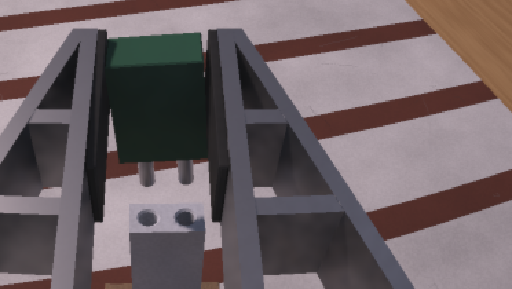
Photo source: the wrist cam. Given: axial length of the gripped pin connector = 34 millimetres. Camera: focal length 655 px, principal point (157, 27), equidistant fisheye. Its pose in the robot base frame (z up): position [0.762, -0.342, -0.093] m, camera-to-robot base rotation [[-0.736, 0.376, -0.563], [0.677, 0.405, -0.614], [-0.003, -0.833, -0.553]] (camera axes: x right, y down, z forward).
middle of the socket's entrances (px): (166, 217)
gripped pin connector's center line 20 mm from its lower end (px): (159, 108)
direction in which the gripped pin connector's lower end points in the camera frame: [0.08, 0.83, 0.55]
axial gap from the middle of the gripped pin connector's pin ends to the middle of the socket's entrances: 9.1 mm
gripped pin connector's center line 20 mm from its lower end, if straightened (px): (167, 107)
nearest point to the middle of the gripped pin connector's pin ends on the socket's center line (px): (167, 189)
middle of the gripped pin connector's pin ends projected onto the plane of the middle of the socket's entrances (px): (166, 209)

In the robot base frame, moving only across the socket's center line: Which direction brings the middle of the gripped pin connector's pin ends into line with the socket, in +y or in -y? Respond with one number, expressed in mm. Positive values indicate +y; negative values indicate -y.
1.8

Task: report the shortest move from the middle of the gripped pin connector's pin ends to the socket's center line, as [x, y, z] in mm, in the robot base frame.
[1.6, 1.8, 0.0]

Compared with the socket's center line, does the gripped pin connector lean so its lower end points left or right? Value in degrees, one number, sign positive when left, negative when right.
-4

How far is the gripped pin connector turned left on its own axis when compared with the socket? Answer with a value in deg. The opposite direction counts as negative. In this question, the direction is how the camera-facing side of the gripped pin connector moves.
1

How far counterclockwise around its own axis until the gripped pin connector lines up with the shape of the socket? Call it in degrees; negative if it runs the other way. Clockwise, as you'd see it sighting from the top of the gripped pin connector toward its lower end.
1

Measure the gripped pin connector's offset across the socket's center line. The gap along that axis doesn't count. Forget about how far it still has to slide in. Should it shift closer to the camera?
Yes

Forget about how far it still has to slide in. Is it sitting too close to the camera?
No

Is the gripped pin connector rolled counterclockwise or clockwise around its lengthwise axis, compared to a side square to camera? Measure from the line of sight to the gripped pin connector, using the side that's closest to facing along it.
clockwise

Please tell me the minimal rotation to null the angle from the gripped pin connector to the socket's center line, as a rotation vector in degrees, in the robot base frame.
[-3, -3, 0]

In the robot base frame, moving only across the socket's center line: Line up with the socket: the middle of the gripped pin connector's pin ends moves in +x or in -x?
+x
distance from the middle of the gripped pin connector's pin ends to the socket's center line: 2.4 mm
